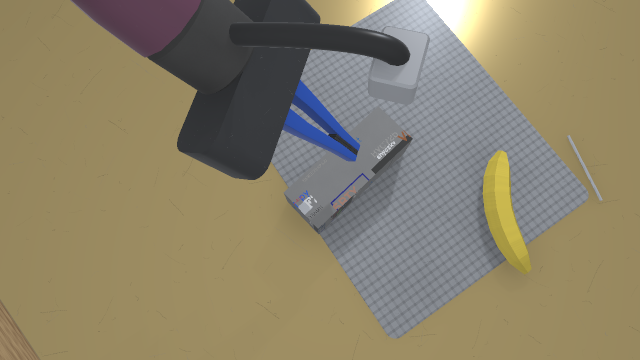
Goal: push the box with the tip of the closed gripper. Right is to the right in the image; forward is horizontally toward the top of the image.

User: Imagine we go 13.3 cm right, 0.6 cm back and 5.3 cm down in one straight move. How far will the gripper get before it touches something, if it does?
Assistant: All the way
